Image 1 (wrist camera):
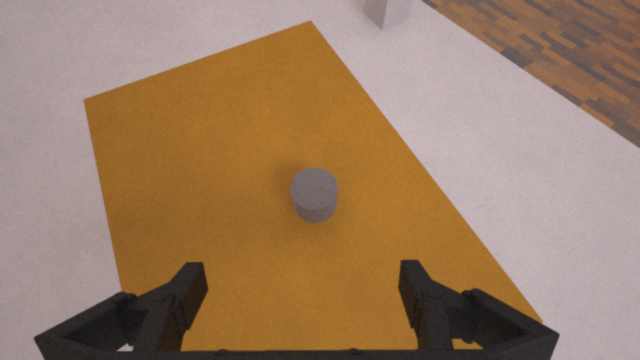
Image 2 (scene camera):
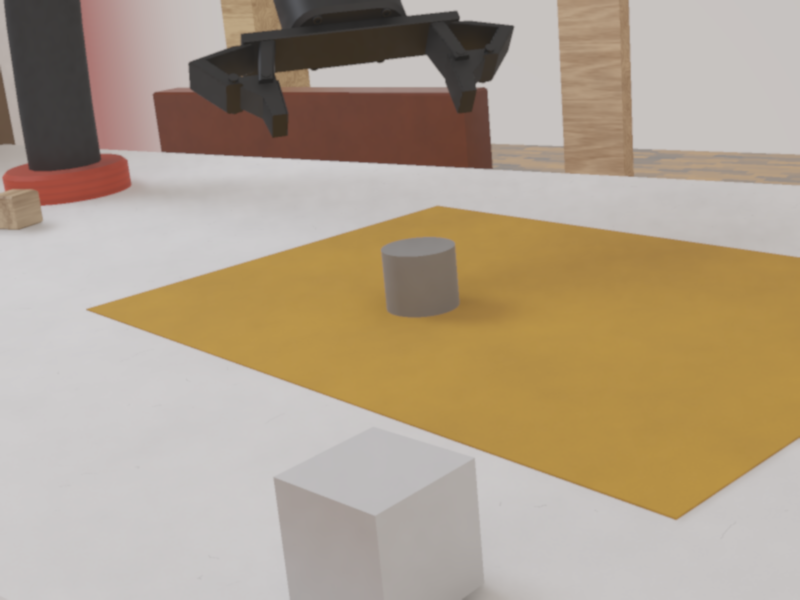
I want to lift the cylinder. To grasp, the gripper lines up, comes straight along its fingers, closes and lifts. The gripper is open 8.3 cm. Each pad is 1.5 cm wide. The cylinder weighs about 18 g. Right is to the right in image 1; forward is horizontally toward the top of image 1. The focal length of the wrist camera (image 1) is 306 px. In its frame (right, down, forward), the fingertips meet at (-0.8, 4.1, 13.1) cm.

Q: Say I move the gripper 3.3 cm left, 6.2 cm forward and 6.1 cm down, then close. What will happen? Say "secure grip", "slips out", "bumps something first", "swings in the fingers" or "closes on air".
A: bumps something first
